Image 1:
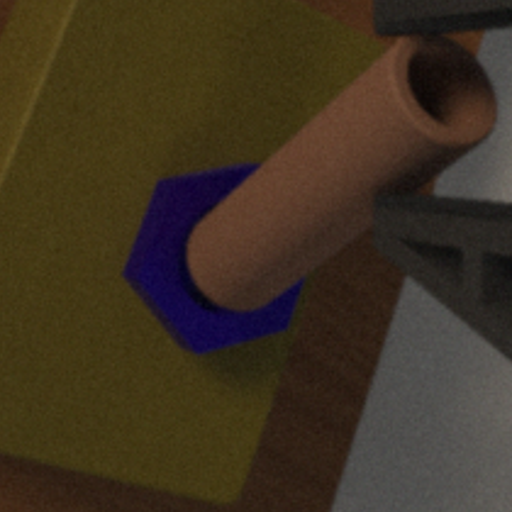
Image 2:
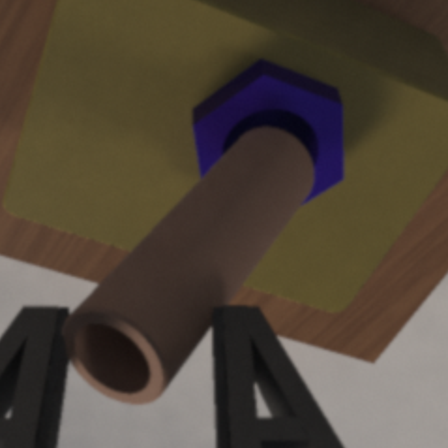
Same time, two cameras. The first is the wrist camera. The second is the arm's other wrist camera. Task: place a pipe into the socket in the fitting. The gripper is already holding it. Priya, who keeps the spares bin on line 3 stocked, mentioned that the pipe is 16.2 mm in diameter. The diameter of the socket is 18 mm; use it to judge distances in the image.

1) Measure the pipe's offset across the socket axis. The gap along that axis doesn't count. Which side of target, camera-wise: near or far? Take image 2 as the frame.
Far.
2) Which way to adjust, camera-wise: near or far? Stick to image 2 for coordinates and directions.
Near.
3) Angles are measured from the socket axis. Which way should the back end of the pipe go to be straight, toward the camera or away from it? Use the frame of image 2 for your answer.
Away from the camera, by 10°.
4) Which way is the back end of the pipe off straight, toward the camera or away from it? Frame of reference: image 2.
Toward the camera, by 10°.
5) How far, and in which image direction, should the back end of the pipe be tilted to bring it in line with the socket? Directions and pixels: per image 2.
25° to the right
